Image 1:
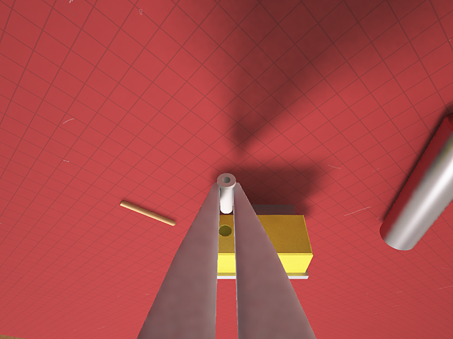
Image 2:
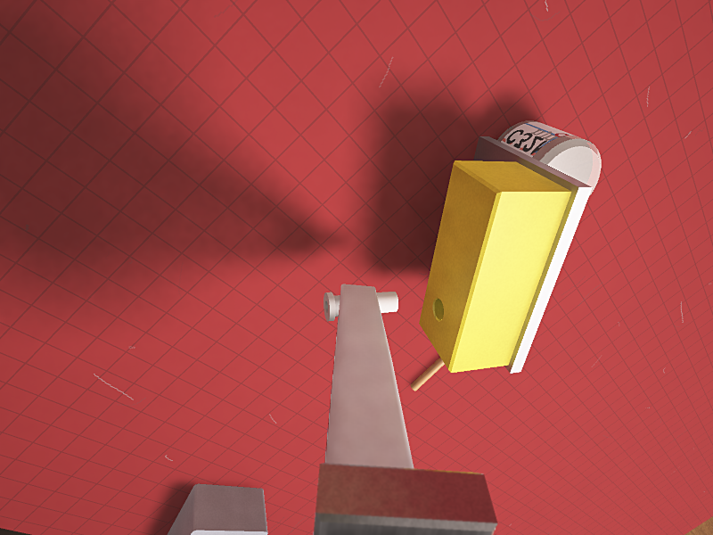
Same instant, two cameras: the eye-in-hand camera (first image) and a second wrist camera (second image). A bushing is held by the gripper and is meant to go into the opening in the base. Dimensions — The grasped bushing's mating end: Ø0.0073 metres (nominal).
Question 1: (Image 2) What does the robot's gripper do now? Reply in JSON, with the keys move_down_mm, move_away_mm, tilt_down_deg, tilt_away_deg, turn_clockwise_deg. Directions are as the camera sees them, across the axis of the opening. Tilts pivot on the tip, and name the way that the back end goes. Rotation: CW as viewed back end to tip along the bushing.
{"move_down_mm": 4.1, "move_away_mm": -4.0, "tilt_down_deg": 0, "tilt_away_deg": 0, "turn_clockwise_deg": 0}
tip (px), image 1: [226, 208]
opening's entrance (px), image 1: [225, 230]
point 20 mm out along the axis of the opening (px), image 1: [225, 211]
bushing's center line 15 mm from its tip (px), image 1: [226, 192]
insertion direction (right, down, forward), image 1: [0.00, 0.70, 0.71]
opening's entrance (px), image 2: [438, 309]
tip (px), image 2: [394, 301]
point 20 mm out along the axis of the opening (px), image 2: [385, 313]
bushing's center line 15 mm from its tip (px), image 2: [354, 304]
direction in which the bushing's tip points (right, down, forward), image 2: [0.96, -0.05, 0.28]
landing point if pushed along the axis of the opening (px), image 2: [432, 298]
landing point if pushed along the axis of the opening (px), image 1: [226, 222]
